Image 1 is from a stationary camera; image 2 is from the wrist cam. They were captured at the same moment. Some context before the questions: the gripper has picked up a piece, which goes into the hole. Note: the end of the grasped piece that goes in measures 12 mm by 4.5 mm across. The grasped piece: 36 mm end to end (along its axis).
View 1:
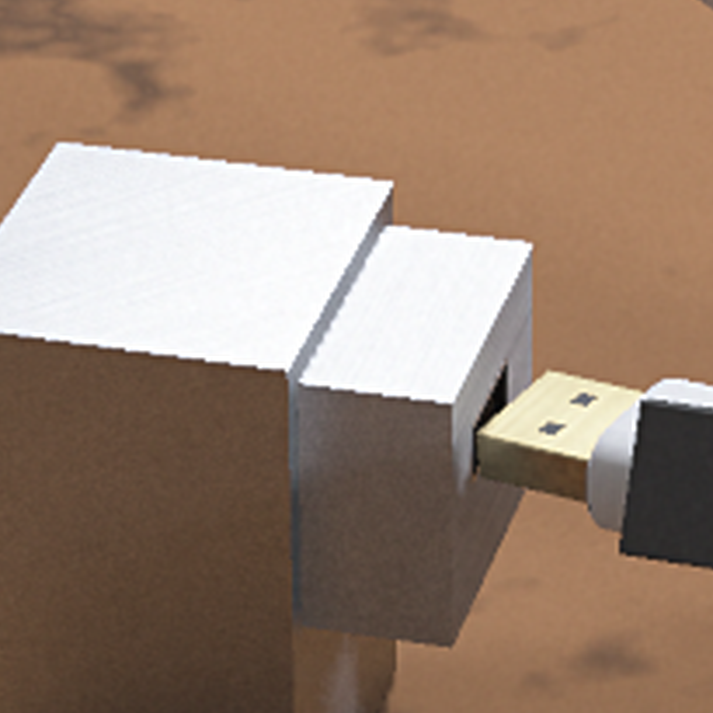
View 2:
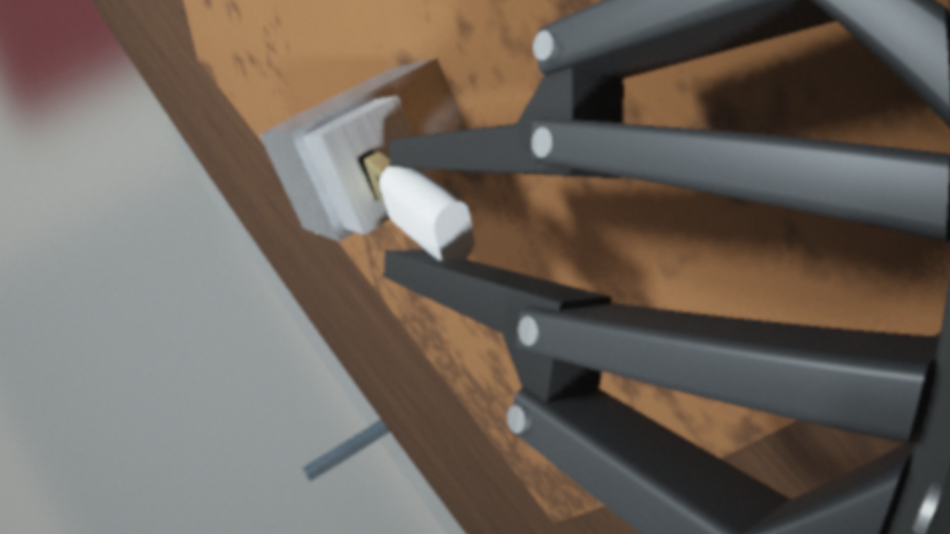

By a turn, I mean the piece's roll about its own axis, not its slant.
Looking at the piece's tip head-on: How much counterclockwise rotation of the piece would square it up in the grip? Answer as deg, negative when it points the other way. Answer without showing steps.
31
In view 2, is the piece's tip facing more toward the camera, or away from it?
away
